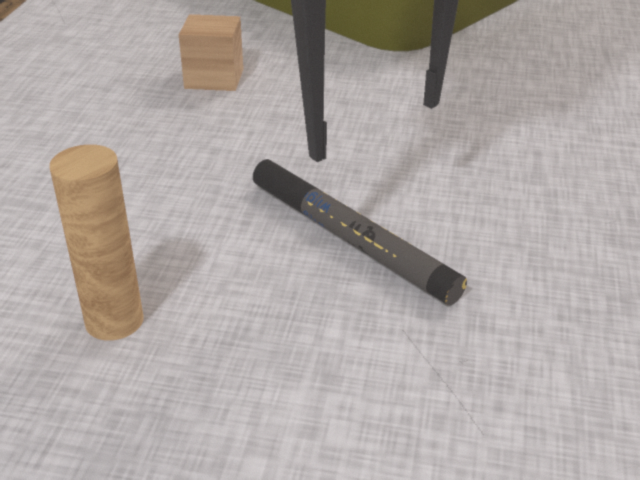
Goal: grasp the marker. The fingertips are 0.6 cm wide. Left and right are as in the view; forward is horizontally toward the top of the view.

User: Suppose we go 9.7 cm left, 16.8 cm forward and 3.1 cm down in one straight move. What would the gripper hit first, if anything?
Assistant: Nothing
